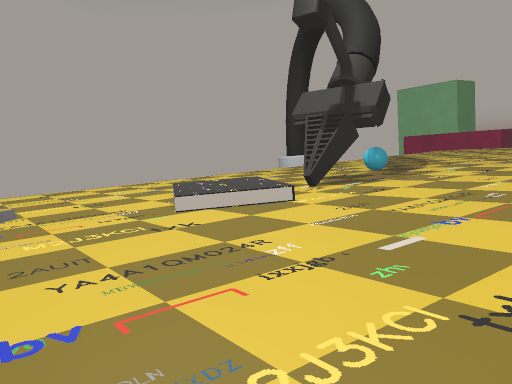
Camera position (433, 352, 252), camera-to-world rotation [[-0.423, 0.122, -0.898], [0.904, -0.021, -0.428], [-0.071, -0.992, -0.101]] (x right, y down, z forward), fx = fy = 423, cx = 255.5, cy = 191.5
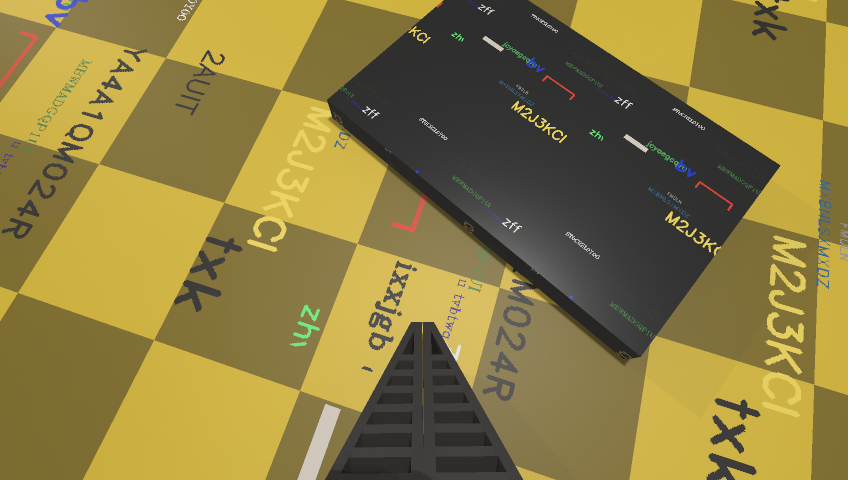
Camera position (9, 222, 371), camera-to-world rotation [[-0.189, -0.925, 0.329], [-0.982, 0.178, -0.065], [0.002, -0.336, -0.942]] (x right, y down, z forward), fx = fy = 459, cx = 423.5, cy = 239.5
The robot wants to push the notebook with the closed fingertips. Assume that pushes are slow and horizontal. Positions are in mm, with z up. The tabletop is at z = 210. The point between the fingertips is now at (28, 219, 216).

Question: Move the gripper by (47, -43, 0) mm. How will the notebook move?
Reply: It slides along with almost no turn.
